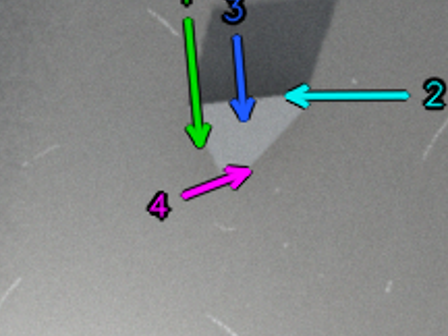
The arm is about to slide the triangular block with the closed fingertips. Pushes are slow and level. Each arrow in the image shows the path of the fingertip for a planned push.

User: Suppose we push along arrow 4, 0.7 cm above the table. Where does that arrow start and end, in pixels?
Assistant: From (184, 195) to (246, 171)

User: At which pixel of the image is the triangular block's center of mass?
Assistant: (243, 128)

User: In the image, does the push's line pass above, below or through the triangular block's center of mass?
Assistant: Below it

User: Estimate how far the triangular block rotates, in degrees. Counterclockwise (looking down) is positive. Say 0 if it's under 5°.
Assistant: 30
